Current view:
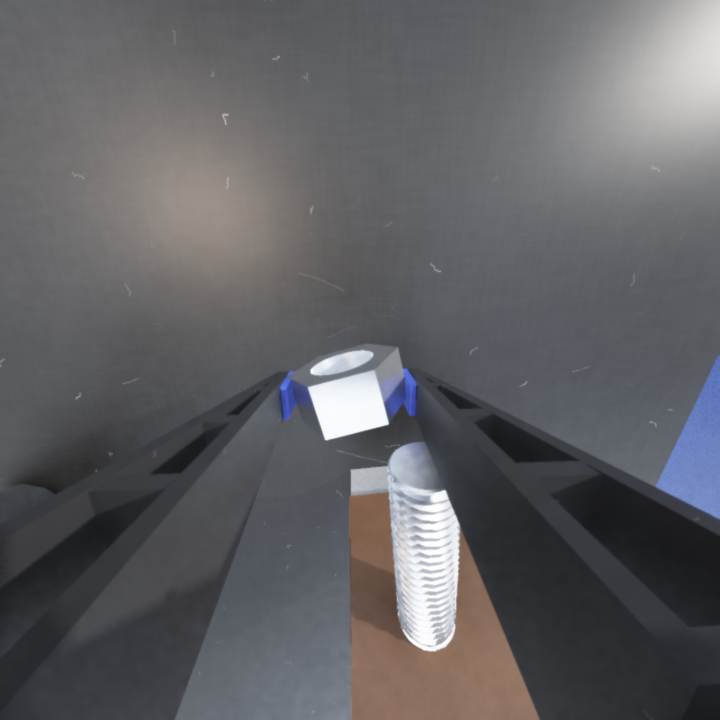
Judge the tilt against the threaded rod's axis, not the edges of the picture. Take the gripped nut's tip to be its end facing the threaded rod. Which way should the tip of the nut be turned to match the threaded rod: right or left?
Left
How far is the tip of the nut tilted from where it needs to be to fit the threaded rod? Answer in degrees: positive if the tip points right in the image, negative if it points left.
+10°
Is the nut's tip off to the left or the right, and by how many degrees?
The right, 10°
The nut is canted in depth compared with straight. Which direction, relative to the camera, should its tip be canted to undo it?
Away from the camera
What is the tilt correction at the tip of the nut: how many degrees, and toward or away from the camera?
5° away from the camera
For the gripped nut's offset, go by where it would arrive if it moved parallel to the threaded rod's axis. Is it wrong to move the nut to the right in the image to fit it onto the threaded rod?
No
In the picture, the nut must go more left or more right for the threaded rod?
More right
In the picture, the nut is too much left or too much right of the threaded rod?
Too much left
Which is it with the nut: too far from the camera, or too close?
Too far from the camera, 23 mm.
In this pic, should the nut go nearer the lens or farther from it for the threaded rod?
Nearer
